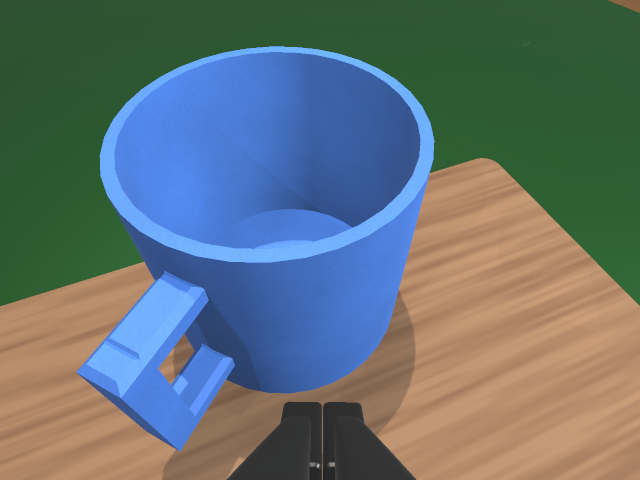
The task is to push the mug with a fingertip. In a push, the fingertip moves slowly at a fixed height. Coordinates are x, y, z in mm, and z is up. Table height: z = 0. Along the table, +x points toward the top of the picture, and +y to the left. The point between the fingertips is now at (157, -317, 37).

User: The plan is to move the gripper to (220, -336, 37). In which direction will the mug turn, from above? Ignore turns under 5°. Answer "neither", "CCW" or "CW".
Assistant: CCW

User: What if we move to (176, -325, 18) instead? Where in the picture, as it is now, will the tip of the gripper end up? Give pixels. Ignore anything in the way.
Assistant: (347, 384)

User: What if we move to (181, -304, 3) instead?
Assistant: (283, 385)

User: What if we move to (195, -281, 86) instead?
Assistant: (154, 184)

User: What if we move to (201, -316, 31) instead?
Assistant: (317, 293)

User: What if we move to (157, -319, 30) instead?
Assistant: (328, 441)
